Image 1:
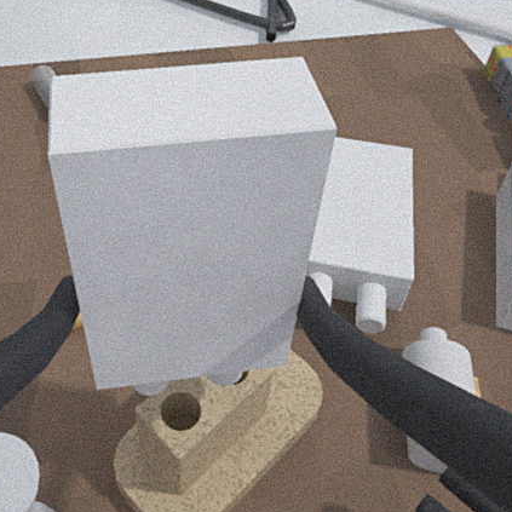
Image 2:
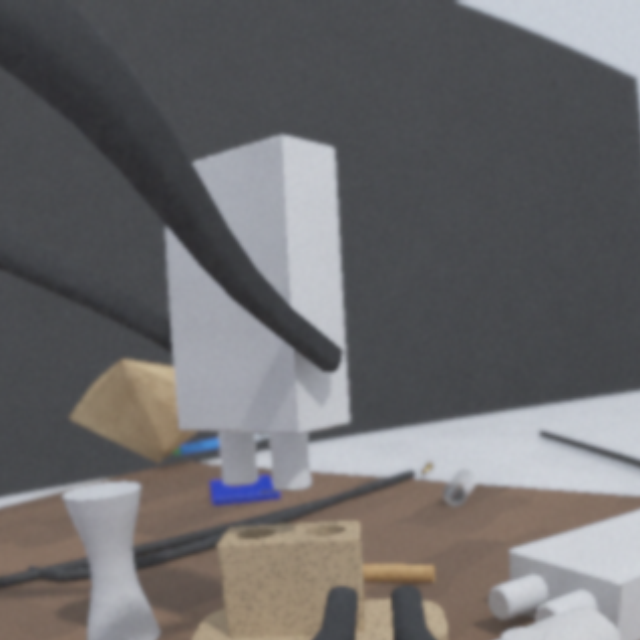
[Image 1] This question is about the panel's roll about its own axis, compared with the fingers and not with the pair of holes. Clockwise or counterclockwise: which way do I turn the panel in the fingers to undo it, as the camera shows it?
clockwise

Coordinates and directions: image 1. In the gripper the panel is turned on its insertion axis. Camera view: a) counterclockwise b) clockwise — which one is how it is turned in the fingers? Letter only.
a

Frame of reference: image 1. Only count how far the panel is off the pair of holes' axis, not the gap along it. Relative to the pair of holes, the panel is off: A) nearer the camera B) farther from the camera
A

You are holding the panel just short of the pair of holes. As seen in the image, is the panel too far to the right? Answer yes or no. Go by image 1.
No

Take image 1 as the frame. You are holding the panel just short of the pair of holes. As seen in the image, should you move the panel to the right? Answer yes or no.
Yes

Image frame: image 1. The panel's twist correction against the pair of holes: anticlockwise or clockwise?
The twist correction is anticlockwise.

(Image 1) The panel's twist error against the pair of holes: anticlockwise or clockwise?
The twist error is clockwise.

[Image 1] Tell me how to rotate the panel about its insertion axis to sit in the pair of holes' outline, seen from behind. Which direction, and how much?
Counterclockwise, 35 degrees
